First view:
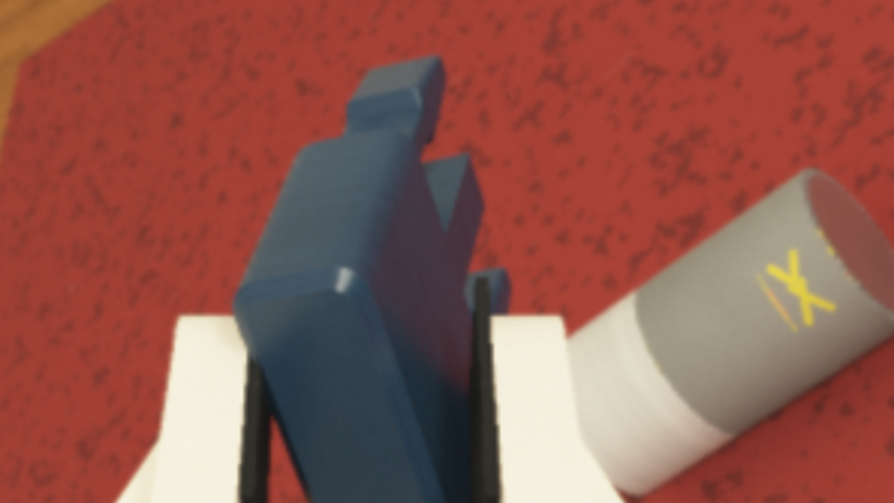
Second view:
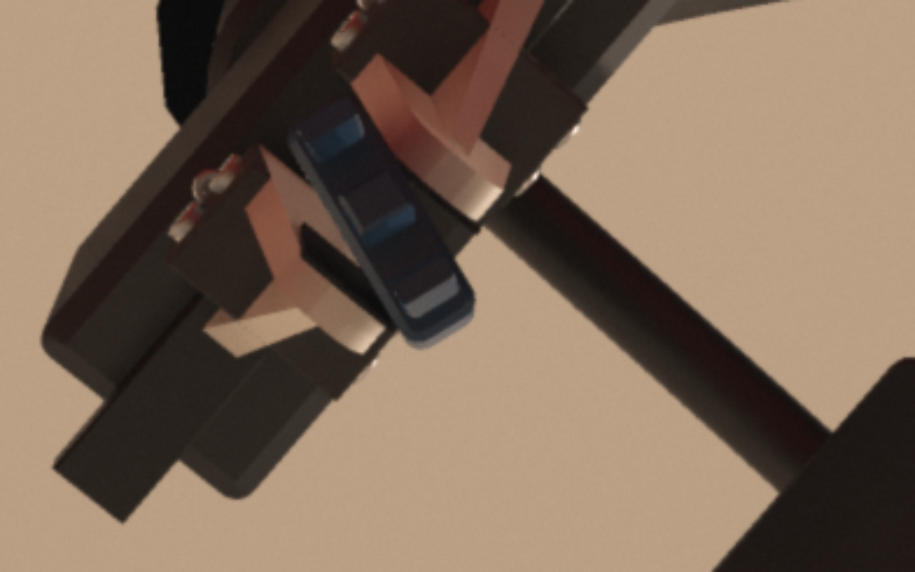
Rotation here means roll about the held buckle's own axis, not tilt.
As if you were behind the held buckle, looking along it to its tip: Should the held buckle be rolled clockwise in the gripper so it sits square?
Yes
